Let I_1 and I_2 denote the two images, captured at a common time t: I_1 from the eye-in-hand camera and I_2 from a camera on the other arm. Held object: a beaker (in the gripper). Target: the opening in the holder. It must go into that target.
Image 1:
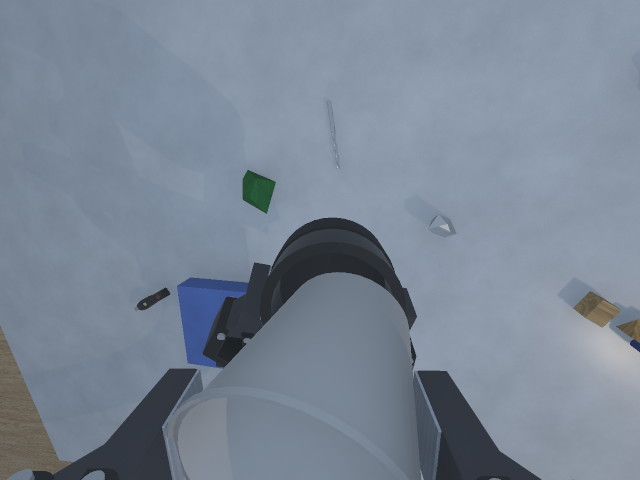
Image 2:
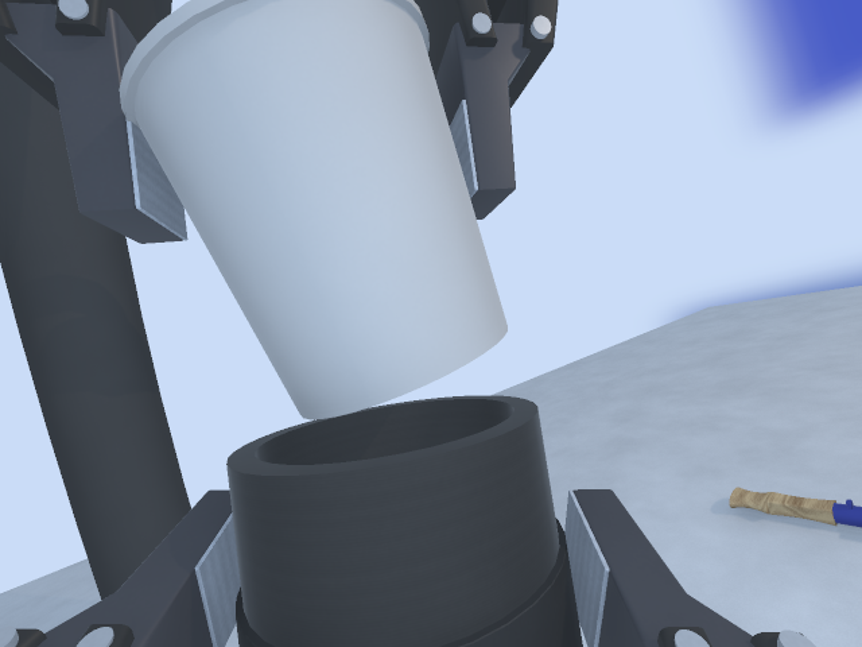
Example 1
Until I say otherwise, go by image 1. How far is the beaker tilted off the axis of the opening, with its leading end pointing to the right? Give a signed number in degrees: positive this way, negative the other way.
15.6

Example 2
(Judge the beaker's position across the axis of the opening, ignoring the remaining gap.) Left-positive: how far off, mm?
-5.9 mm

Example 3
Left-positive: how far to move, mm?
5.9 mm

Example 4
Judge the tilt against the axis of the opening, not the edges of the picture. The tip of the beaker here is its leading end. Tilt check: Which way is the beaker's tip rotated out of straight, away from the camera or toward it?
The tip is rotated 6.0° toward the camera.

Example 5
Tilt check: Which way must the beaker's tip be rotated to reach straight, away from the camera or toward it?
The tip must be rotated 6.0° away from the camera.
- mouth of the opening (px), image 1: (332, 312)
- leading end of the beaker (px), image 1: (345, 327)
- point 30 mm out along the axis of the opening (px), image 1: (332, 349)
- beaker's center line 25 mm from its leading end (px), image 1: (331, 368)
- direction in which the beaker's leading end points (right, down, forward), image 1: [0.30, -0.35, 0.89]
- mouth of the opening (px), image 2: (389, 423)
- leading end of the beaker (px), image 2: (404, 364)
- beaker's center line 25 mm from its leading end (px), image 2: (366, 271)
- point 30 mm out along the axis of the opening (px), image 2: (372, 303)
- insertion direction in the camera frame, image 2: [0.15, 0.99, -0.05]
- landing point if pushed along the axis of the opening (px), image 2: (412, 419)
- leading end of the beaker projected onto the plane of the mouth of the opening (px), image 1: (344, 312)
